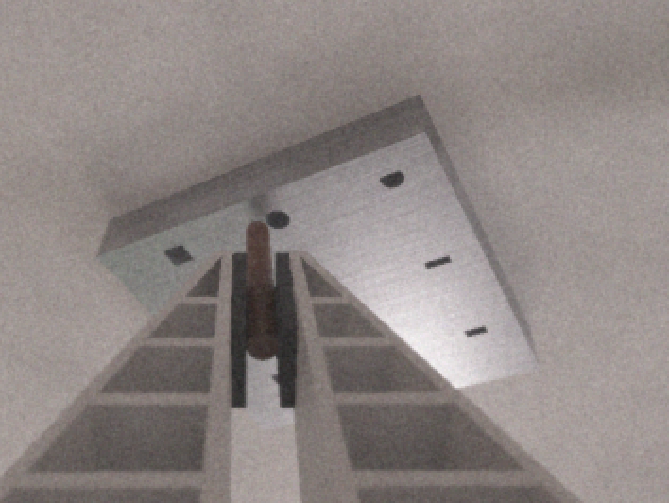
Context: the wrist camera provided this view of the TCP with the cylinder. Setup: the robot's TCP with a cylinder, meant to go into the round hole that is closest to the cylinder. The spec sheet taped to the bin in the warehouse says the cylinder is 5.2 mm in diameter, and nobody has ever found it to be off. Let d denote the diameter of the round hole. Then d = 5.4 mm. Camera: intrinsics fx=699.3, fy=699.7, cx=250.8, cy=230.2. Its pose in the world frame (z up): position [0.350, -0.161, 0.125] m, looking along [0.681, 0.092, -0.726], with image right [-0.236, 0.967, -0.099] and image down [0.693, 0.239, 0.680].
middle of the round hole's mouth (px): (277, 219)
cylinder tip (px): (257, 232)
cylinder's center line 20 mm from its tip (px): (259, 275)
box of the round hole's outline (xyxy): [265, 210, 290, 228]
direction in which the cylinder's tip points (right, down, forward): [-0.01, -0.41, 0.91]
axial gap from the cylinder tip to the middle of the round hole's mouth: 2.9 mm
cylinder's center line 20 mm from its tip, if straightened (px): (247, 302)
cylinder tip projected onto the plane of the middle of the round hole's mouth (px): (258, 223)
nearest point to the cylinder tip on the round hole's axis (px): (276, 228)
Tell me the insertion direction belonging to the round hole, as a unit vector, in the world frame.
[0.00, 0.00, -1.00]
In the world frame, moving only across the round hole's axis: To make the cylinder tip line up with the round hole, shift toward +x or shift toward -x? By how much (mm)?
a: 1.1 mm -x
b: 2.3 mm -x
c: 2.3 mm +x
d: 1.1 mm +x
b
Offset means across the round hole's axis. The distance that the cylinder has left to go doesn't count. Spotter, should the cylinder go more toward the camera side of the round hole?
Yes
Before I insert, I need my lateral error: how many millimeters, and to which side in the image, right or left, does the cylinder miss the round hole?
4.0 mm, left
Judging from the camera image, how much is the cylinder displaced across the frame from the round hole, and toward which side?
4.0 mm toward the left
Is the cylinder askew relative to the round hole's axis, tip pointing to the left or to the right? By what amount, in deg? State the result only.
5° left
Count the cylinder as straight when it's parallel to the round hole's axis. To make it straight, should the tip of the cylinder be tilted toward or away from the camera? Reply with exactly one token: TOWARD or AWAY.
TOWARD
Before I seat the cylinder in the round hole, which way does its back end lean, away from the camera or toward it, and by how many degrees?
Toward the camera, by 19 degrees.
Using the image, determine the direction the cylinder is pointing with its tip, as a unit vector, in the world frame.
[0.34, -0.02, -0.94]
